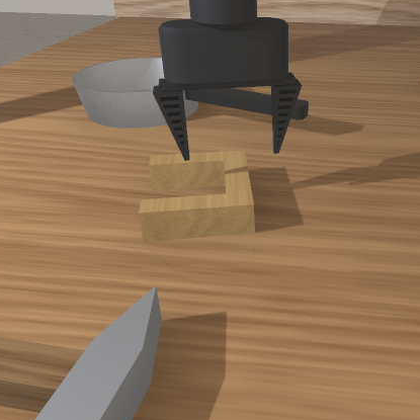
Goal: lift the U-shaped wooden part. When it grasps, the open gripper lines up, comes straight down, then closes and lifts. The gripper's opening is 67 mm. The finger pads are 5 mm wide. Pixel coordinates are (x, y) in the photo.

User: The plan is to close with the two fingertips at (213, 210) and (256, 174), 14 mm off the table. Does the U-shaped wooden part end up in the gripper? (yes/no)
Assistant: no
